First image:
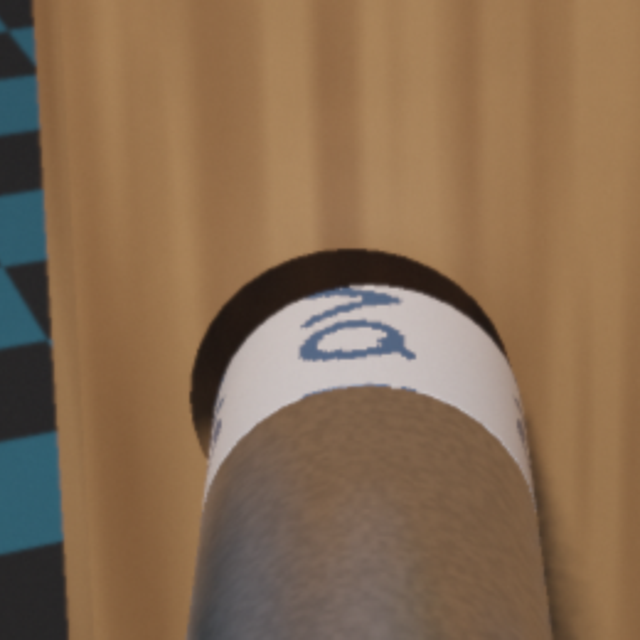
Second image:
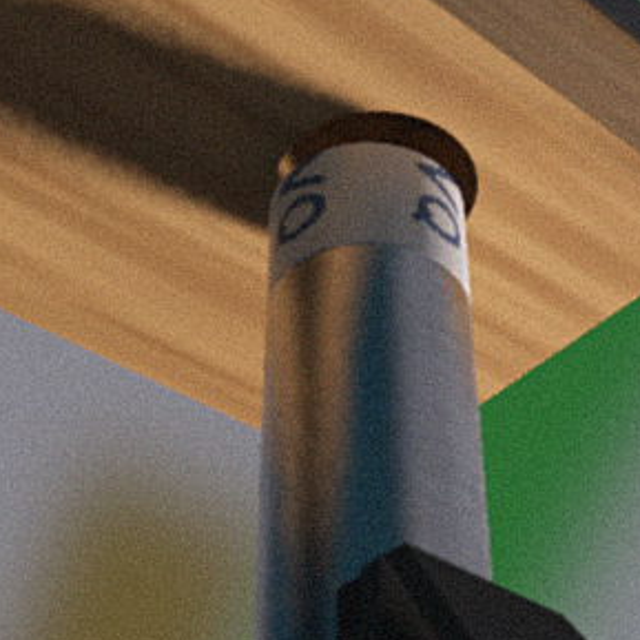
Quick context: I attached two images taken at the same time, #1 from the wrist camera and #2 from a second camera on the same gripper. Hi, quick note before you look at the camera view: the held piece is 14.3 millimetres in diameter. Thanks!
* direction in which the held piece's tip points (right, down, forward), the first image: [0.00, -0.28, 0.96]
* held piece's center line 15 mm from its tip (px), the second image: [369, 371]
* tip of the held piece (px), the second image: [365, 213]
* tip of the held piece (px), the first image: [369, 424]
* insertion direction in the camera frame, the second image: [0.00, -0.82, 0.57]
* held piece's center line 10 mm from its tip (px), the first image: [369, 537]
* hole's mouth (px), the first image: [351, 397]

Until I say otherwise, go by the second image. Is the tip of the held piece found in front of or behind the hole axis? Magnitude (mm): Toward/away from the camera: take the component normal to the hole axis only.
0.4 mm behind
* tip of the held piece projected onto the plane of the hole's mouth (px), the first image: [369, 404]
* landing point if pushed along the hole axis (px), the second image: [365, 195]

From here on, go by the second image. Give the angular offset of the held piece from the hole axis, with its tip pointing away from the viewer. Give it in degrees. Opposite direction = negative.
0.0
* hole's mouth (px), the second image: [376, 191]

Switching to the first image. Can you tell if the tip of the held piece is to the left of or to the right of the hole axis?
right

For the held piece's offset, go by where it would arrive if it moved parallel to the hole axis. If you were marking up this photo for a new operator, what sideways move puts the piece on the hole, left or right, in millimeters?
Left, 0.8 mm

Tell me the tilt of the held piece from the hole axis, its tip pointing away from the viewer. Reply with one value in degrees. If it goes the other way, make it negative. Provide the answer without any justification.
0.0
